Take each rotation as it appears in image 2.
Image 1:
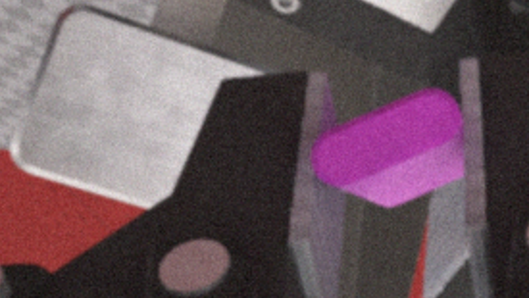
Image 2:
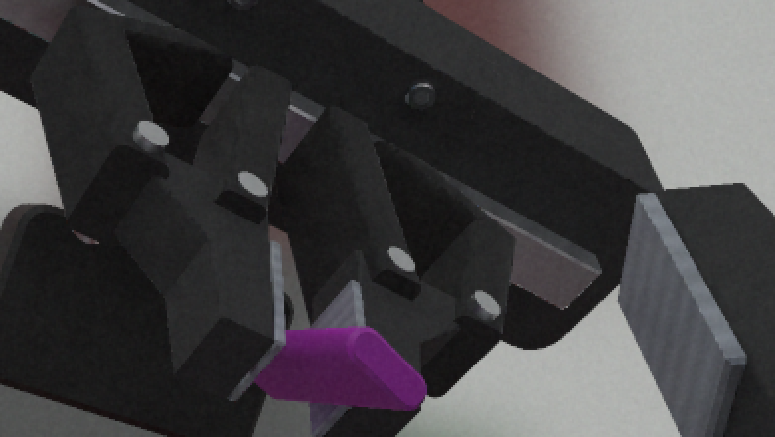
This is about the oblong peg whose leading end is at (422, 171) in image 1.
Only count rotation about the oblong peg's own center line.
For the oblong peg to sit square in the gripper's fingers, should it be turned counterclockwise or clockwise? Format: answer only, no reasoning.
Counterclockwise
